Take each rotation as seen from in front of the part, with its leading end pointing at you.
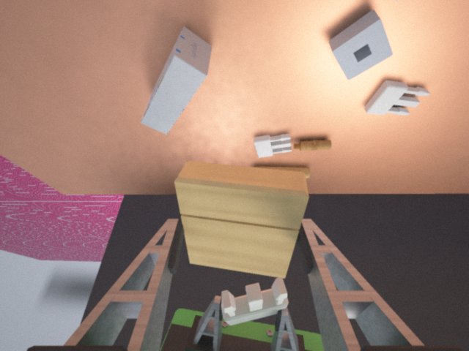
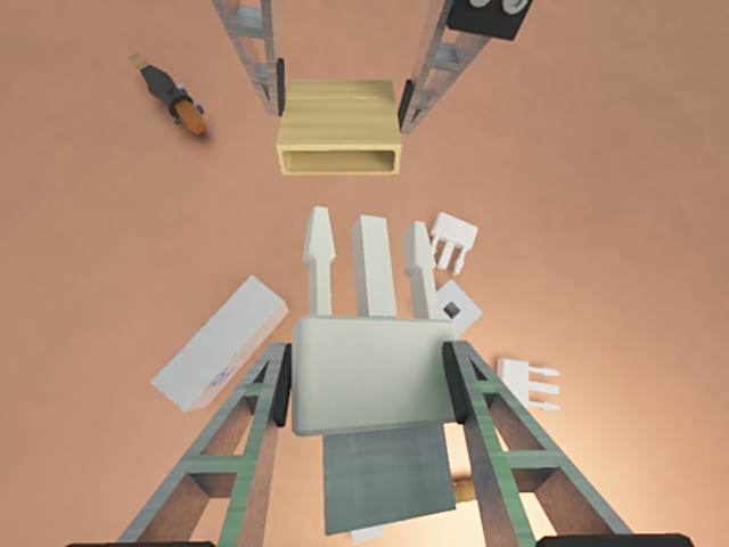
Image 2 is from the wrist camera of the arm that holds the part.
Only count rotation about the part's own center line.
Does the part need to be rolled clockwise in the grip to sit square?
Yes
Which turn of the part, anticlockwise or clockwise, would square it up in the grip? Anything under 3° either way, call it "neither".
Clockwise
